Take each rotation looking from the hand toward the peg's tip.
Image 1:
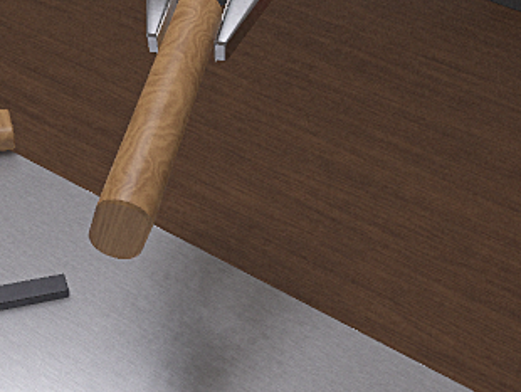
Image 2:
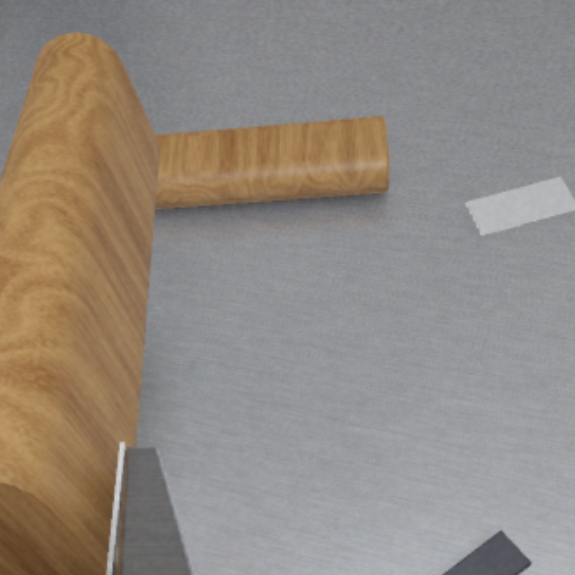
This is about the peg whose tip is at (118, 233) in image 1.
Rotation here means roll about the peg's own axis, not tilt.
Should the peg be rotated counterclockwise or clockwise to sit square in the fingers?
Clockwise
